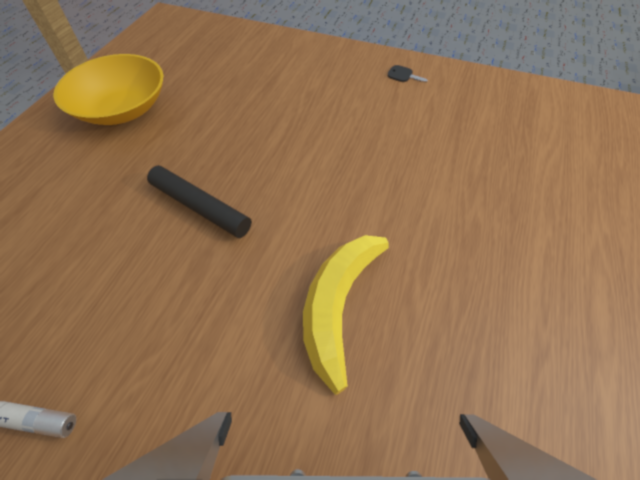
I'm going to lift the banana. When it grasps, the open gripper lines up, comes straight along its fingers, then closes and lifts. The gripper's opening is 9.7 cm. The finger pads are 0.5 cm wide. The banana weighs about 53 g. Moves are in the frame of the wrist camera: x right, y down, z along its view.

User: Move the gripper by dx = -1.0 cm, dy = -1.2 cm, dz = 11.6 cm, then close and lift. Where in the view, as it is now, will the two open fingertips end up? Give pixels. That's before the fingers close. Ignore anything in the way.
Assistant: (254, 328) and (388, 329)

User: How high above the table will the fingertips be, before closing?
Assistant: 0.9 cm

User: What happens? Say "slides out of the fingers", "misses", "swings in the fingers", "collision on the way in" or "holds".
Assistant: holds
